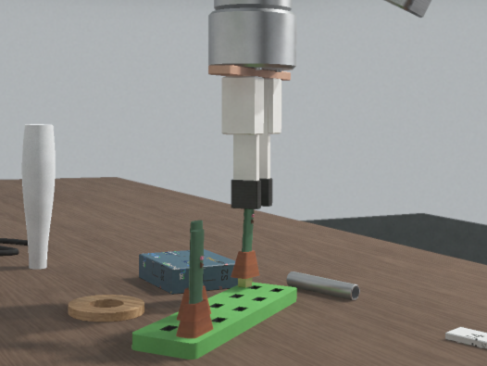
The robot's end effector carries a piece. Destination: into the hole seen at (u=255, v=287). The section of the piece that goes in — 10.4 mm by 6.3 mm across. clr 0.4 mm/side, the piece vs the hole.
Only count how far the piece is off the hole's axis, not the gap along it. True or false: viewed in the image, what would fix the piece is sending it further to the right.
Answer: True
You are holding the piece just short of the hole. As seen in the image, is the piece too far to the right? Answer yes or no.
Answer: No
